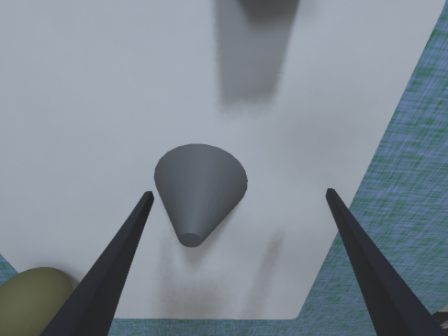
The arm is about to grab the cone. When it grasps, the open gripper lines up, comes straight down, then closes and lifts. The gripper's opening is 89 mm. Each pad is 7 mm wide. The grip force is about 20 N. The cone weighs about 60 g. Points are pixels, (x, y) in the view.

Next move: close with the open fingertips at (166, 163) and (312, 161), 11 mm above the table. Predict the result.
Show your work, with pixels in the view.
Way in: clear.
The fingers overlap it by 8 mm from their tips.
They only catch its edge, so the first finger pushes it aside.
Answer: A finger catches its edge, and pushes it aside.
